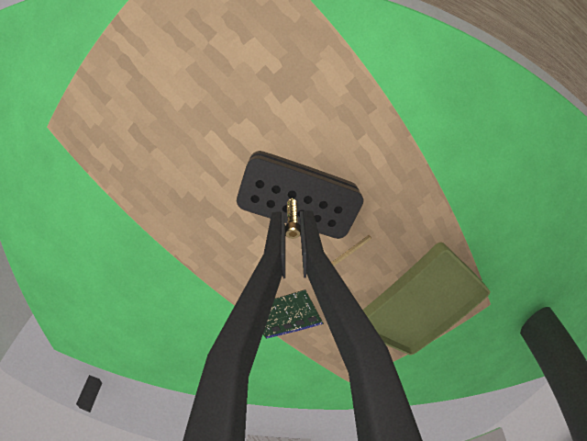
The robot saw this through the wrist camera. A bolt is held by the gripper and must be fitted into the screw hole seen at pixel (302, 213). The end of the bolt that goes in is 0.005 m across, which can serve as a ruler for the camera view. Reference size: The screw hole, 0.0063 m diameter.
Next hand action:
Tilt the bolt's back end 18° toward the viewer, pivoting on its tip. Move the bolt 6 mm to the right and 31 mm away from the viewer. Then slide it straight in.
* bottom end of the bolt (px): [292, 202]
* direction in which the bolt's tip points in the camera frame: [-0.02, -0.73, 0.68]
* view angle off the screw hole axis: 28°
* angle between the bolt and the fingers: 14°
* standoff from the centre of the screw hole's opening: 45 mm
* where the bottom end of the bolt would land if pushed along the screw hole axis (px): [291, 173]
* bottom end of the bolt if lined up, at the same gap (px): [304, 249]
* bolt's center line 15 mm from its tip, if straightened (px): [292, 215]
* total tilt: 18°
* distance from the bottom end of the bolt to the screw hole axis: 31 mm
